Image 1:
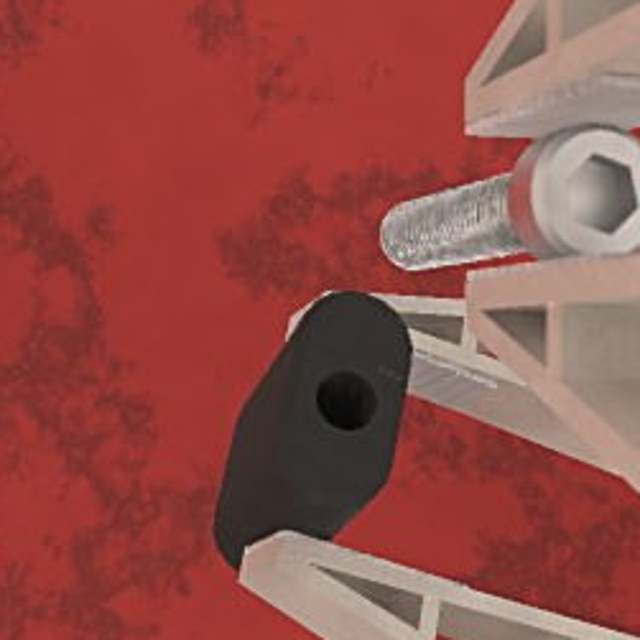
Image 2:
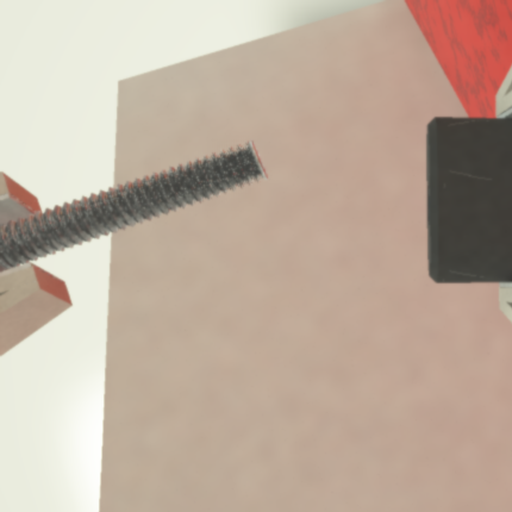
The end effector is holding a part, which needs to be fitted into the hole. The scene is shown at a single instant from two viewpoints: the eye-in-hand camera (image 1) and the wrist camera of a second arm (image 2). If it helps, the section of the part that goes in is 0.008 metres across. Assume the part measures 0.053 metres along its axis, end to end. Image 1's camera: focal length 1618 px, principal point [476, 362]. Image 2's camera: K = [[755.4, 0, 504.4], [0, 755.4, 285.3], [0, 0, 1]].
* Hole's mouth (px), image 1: [346, 400]
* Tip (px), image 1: [411, 236]
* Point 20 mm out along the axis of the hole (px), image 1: [392, 344]
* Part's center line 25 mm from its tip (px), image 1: [487, 219]
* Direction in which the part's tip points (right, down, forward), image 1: [-0.35, -0.01, 0.94]
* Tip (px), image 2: [260, 159]
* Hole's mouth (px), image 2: [428, 206]
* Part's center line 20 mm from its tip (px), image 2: [152, 196]
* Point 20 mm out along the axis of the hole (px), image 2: [318, 206]
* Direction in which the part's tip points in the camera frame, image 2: [0.91, -0.37, 0.20]
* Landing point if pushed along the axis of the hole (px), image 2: [427, 160]
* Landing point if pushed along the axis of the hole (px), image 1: [339, 334]

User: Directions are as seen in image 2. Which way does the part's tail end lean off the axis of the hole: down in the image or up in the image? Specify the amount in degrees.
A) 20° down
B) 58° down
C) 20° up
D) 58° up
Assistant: A

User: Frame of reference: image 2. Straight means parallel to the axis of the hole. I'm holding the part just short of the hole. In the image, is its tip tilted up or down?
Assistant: Up

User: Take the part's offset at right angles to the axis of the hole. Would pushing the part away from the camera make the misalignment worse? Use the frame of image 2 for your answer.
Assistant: Yes

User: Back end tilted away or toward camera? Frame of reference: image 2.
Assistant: toward

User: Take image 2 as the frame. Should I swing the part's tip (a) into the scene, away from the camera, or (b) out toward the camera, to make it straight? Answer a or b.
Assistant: b
